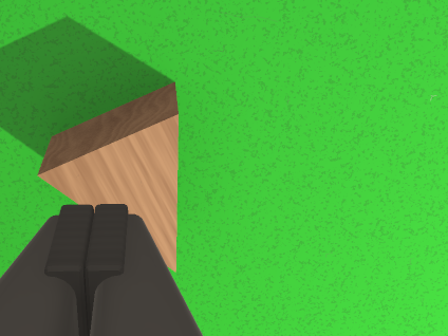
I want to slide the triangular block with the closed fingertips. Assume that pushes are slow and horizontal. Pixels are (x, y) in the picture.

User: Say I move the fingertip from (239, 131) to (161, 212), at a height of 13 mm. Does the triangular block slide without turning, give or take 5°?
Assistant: No
